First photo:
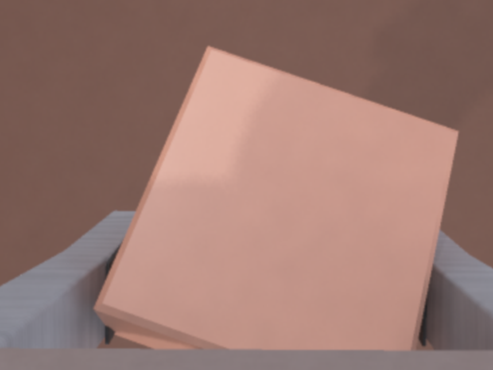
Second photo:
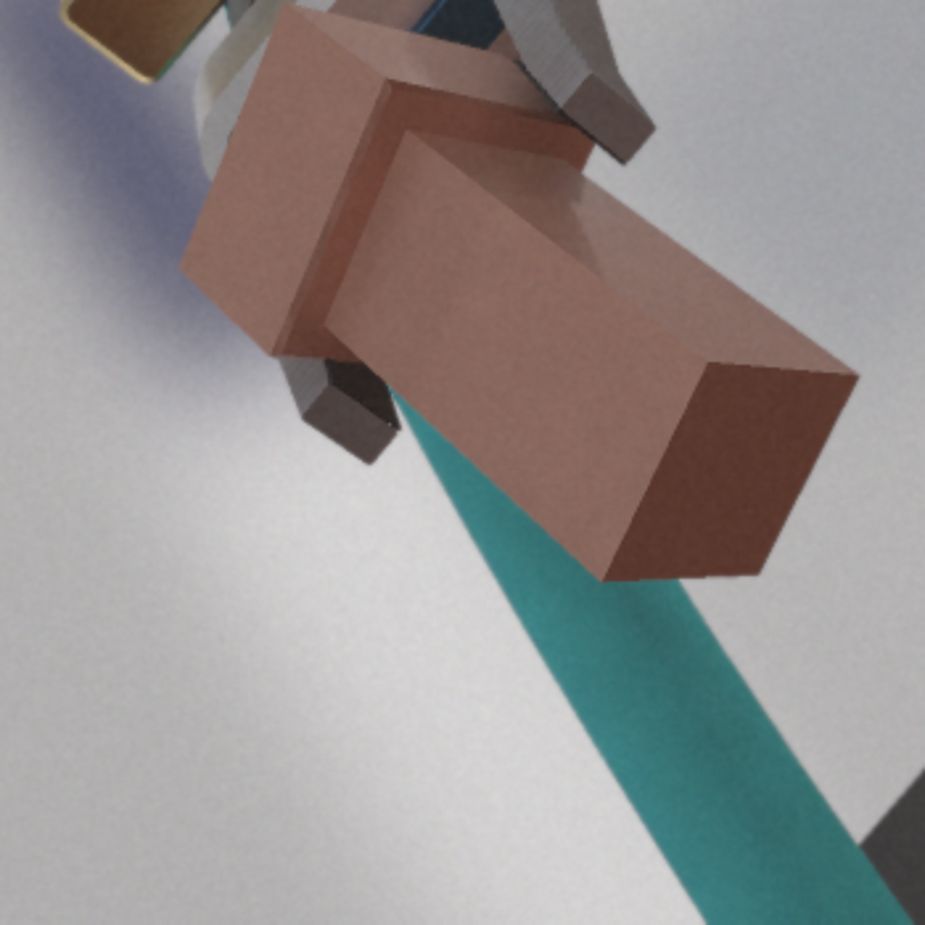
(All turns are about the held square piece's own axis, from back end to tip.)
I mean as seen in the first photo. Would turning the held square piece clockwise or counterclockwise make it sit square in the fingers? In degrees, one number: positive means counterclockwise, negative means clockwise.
17
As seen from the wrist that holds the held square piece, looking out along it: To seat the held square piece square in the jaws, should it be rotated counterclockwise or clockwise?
Counterclockwise
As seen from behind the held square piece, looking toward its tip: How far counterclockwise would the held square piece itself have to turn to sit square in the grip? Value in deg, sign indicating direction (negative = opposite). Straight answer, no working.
17
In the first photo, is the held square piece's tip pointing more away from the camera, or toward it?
Away
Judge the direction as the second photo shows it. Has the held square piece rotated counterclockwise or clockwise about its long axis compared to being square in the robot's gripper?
Counterclockwise
